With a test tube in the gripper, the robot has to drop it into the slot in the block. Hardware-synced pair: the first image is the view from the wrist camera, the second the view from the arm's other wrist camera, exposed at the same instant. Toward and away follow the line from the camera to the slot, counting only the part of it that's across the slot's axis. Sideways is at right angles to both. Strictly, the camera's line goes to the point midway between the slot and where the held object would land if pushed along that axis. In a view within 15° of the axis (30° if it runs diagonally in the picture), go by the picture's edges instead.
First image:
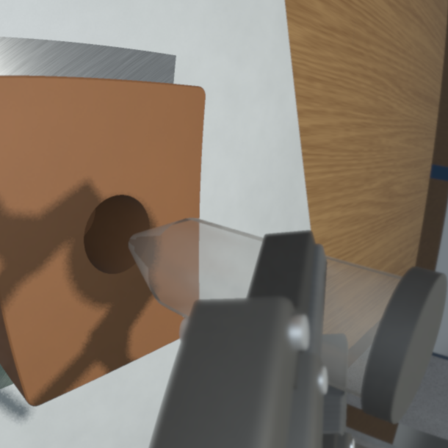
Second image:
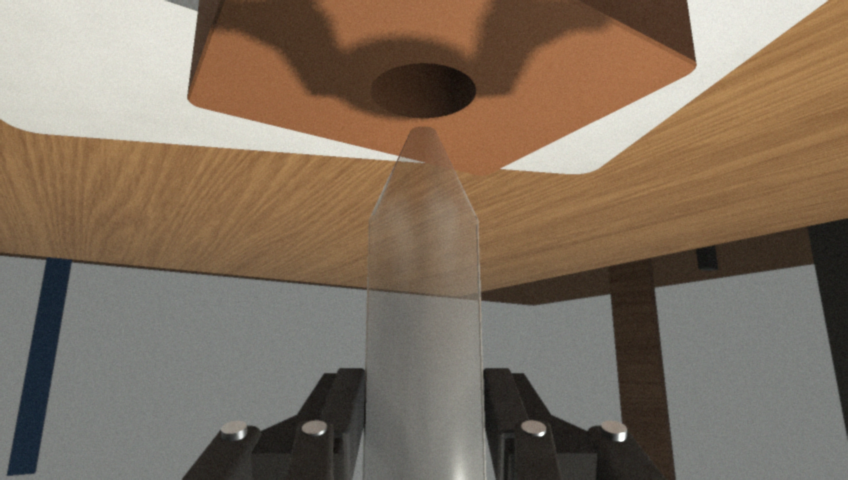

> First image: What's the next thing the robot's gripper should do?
It's lined up and straight, so guide it straight in.
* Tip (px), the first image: (136, 243)
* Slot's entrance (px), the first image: (118, 235)
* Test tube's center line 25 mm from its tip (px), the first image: (183, 263)
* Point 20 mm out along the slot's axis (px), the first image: (150, 249)
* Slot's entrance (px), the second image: (423, 93)
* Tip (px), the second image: (423, 132)
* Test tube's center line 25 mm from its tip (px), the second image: (423, 219)
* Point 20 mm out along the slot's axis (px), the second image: (423, 159)
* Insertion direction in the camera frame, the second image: [0.00, -0.97, 0.25]
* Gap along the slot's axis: 11.9 mm
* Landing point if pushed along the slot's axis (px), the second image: (423, 93)
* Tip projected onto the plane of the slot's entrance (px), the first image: (118, 235)
